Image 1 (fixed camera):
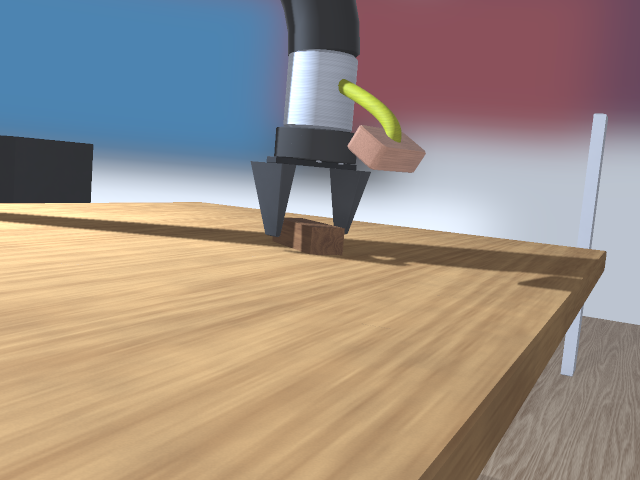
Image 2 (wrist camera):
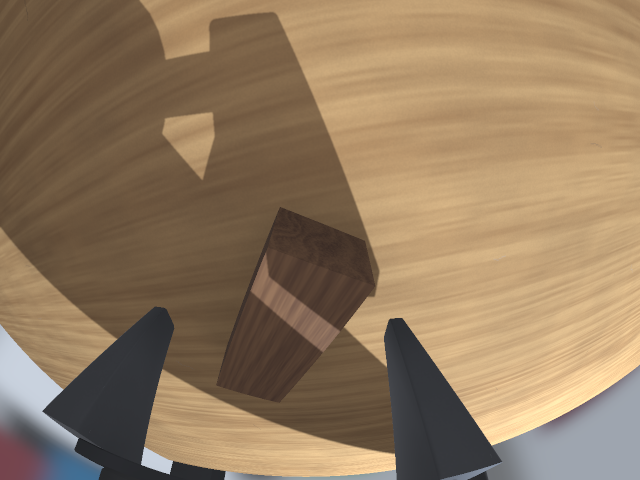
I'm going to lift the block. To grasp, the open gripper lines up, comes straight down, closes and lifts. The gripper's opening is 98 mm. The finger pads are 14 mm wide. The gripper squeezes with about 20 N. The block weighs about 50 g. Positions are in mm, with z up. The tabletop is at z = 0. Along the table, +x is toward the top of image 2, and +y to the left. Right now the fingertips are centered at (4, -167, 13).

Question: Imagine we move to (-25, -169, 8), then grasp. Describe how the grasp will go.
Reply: It's held firmly, and lifts cleanly.

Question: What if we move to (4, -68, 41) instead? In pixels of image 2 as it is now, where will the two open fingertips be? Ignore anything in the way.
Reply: (26, 327) and (147, 368)

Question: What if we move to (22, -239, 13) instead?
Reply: (327, 295) and (533, 288)

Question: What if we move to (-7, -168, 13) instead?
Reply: (179, 331) and (384, 342)

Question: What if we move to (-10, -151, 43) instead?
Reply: (131, 379) and (352, 406)
